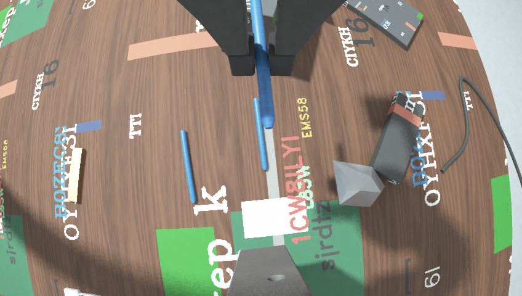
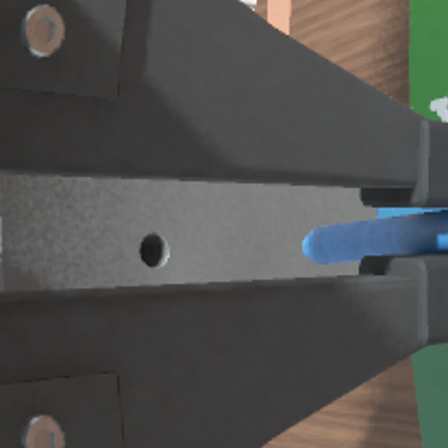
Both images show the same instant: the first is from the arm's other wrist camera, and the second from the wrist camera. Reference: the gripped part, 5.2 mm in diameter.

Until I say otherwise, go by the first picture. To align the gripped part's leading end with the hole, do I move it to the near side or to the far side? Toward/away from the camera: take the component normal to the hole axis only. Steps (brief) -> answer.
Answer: The first picture: tip at [269, 128], hole at [276, 277]
The second picture: tip at [309, 246], hole at [154, 251]
Let g be the gap along the axis, d the offset away from the first picture's camera, and s the offset to the right in the first picture
s ≈ 4.4 mm
In the first picture it looks 52.3 mm out along the axis: 0.95 g + 0.32 d - 0.01 s = 52.3
In the second picture it looks 23.2 mm out along the axis: 0.39 g + 0.89 d - 0.22 s = 23.2
Solving: g = 53.9 mm, d = 3.5 mm
=> Near side

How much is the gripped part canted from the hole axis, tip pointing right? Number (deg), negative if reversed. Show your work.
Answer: Tip at [269, 128]
50 mm back along its center line: [257, 20]
If it were straight, that would be at [253, 19]
The difference has a component of 4.2 px right
At about 2.27 px/mm, that's 4.2 / 2.27 = 1.9 mm
Its rear end leans asin(1.9 / 50) = 2° that way, so its tip points left
=> -2

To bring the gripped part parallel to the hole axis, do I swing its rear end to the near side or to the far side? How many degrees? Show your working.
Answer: Tip at [269, 128]
50 mm back along its center line: [257, 20]
If it were straight, that would be at [253, 19]
The difference has a component of 1.6 px to the far side
At about 1.34 px/mm, that's 1.6 / 1.34 = 1.2 mm
Its rear end leans asin(1.2 / 50) = 1° that way, so its tip points to the near side
=> 1° to the near side

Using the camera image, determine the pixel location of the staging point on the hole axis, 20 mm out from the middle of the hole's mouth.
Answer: [269, 223]

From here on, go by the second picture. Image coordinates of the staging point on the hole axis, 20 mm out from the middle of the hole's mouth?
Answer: [195, 239]

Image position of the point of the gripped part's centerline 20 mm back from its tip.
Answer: [391, 237]

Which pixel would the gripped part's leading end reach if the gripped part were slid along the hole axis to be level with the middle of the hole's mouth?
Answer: [169, 275]

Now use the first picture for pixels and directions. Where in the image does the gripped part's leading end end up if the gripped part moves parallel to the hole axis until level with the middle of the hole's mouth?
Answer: [288, 273]
